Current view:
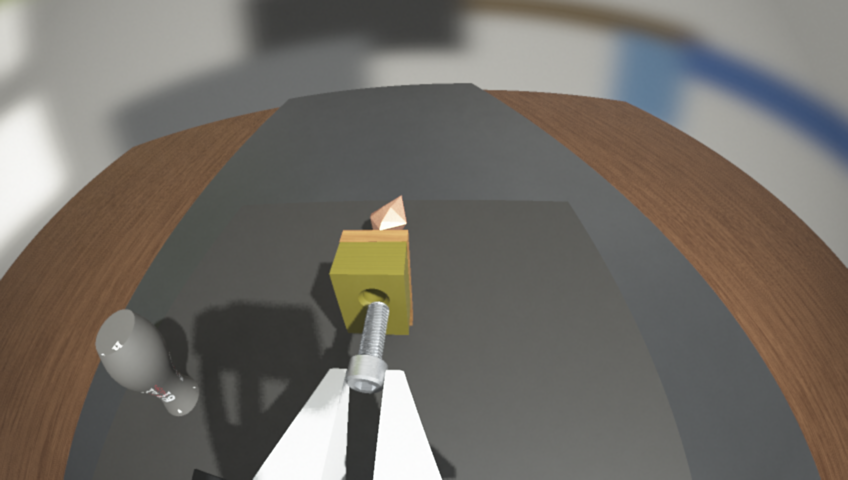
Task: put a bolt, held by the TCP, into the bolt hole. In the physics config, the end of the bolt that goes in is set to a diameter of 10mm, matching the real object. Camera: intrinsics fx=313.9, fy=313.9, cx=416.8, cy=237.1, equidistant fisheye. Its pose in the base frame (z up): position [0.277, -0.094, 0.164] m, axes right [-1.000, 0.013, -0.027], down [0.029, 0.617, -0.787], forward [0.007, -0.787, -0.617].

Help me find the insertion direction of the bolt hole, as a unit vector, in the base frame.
[-0.04, -1.00, 0.00]
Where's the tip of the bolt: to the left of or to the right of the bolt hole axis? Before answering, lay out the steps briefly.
Tip at (378, 308), bolt hole at (373, 299)
Gap along the axis ≈ 5.2 mm
Pushed straight in, it lands at (380, 299)
Its miss has a component of 6.1 px to the right
Scale that way ≈ 2.12 px/mm
Offset = 6.1 / 2.12 = 2.9 mm
Final answer: Right
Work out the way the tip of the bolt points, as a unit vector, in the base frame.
[-0.07, -1.00, 0.00]
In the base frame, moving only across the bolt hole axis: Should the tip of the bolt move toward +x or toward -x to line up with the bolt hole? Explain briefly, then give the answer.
Move to the right ≈ -2.9 mm, along [-0.98, 0.04, -0.22]
Move away from the viewer ≈ 0.5 mm, along [0.22, -0.01, -0.98]
x: -2.9 × -0.98 + 0.5 × 0.22 = 3.0 mm
Final answer: +x
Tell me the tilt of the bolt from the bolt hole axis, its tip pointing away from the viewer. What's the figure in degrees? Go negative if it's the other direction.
0
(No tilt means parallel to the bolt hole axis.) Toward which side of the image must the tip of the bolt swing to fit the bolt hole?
Left
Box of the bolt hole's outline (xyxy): [362, 291, 385, 306]
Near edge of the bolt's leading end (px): (379, 301)
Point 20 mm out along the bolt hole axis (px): (368, 334)
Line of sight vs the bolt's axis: 52°
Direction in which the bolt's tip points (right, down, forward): [0.06, -0.62, 0.78]
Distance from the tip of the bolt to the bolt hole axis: 2.9 mm
